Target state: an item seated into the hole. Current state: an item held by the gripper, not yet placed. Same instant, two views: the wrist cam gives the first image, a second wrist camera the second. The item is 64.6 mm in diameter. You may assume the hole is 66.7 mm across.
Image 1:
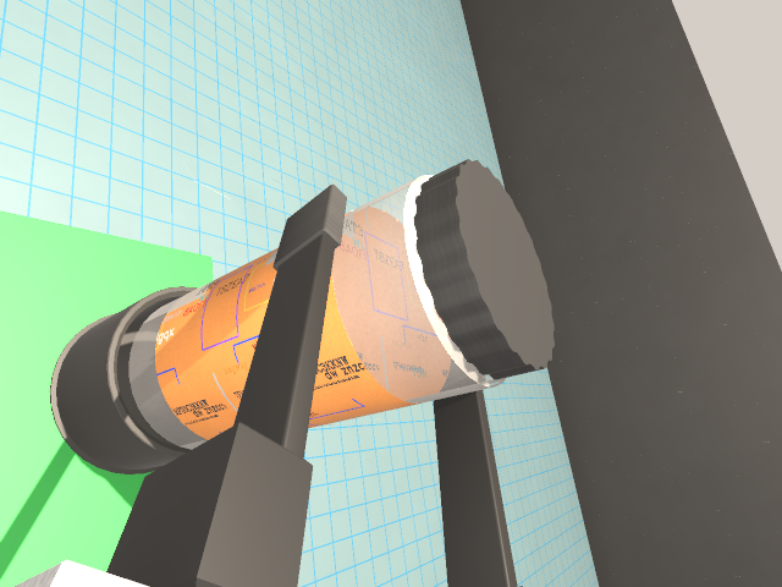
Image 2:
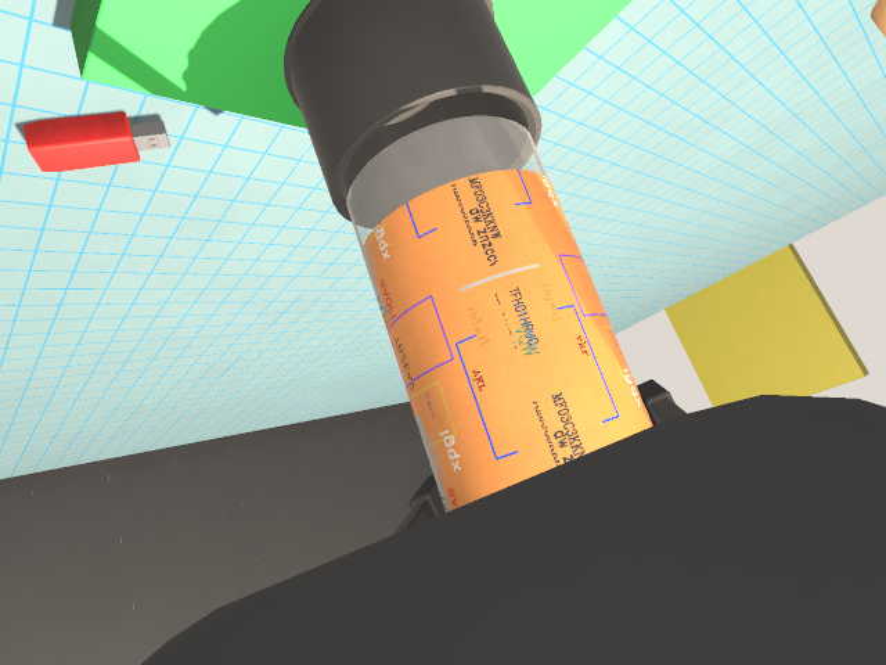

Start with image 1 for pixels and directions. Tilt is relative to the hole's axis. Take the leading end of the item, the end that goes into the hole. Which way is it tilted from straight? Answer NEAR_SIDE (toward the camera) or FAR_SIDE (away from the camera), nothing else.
NEAR_SIDE
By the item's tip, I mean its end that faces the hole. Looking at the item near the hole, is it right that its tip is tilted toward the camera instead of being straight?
Yes
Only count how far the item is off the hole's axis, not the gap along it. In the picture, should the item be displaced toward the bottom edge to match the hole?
No
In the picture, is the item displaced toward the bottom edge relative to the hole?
Yes
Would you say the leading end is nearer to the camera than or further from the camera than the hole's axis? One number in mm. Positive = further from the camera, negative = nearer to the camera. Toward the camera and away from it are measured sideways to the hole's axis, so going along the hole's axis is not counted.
-2.0
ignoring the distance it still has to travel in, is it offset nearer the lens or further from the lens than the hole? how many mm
nearer the lens, 2.0 mm
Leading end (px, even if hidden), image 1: (201, 372)
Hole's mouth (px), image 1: (198, 368)
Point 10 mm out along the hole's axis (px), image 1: (211, 363)
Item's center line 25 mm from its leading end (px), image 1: (239, 358)
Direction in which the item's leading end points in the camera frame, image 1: [-0.81, 0.30, 0.51]
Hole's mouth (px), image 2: (438, 170)
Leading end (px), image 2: (439, 176)
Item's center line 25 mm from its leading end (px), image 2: (463, 243)
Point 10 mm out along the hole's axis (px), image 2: (449, 194)
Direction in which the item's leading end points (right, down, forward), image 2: [-0.32, -0.92, 0.22]
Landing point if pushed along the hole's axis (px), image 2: (435, 166)
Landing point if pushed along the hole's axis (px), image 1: (196, 374)
